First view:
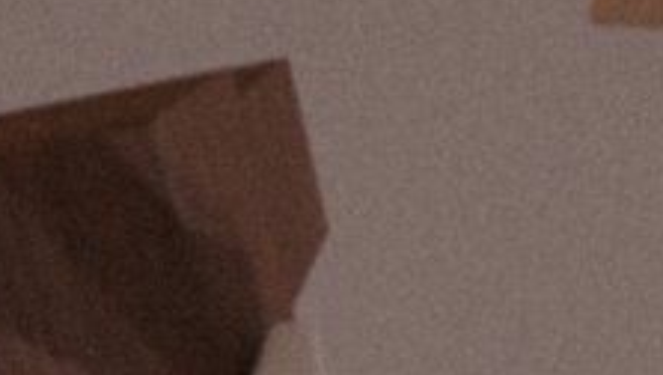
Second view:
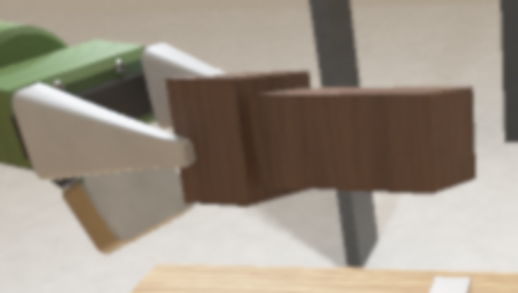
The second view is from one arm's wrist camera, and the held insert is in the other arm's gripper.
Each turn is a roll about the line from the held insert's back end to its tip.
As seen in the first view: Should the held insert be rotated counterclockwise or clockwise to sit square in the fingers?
Clockwise

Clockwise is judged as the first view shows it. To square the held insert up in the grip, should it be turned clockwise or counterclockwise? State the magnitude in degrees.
Clockwise, 12°

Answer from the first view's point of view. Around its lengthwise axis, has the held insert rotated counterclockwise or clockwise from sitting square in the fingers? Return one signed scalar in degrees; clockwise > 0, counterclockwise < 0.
-12
